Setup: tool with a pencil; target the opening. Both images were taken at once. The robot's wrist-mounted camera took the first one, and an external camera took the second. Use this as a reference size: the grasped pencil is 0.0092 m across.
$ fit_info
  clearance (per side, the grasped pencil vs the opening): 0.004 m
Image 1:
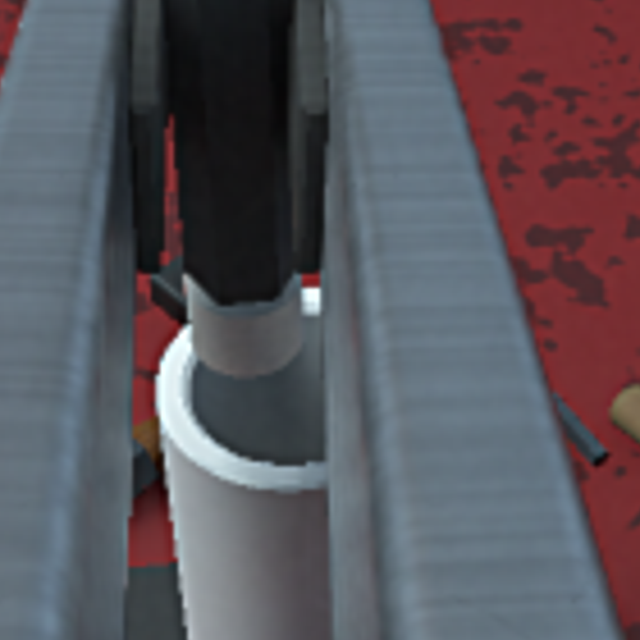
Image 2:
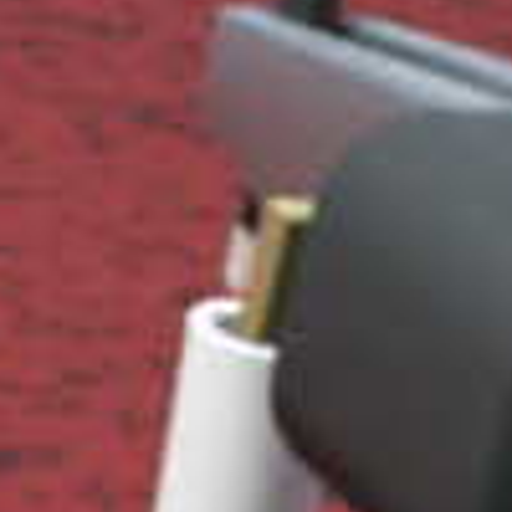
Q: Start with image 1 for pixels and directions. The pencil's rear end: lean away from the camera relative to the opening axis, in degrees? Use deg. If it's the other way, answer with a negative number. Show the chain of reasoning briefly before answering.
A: Lower end at [247, 341]
30 mm back along its center line: [231, 61]
If it were straight, that would be at [228, 61]
The difference has a component of 0.1 px farther from the camera
At about 9.11 px/mm, that's 0.1 / 9.11 = 0.0 mm
Its rear end leans asin(0.0 / 30) = 0° that way
Answer: 0
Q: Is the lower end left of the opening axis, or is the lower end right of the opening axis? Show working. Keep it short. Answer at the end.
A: Lower end at [247, 341], opening at [290, 381]
Gap along the axis ≈ 5.9 mm
Pushed straight in, it lands at [250, 387]
Its miss has a component of 40.5 px left
Scale that way ≈ 12.01 px/mm
Offset = 40.5 / 12.01 = 3.4 mm
Answer: Left
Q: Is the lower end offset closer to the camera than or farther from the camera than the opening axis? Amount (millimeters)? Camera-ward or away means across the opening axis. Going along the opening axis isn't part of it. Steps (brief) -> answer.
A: Image 1: lower end at [247, 341], opening at [290, 381]
Image 2: lower end at [256, 290], opening at [269, 328]
Let g be the gap along the axis, d the offset away from image 1's camera, and s the offset to the right in image 1
s ≈ -3.4 mm
In image 1 it looks 3.4 mm out along the axis: 0.64 g + 0.77 d + 0.01 s = 3.4
In image 2 it looks 4.9 mm out along the axis: 0.95 g + 0.27 d + 0.16 s = 4.9
Solving: g = 5.8 mm, d = -0.4 mm
Answer: Closer, 0.4 mm
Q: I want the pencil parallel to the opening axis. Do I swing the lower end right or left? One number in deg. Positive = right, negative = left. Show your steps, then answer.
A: Lower end at [247, 341]
30 mm back along its center line: [231, 61]
If it were straight, that would be at [228, 61]
The difference has a component of 2.3 px right
At about 14.27 px/mm, that's 2.3 / 14.27 = 0.2 mm
Its rear end leans asin(0.2 / 30) = 0° that way
Answer: 0
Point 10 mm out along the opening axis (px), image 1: [287, 302]
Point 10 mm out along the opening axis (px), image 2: [281, 261]
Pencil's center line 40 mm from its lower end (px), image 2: [306, 17]
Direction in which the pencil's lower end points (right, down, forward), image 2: [-0.14, 0.93, 0.35]
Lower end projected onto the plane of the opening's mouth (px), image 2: [250, 329]
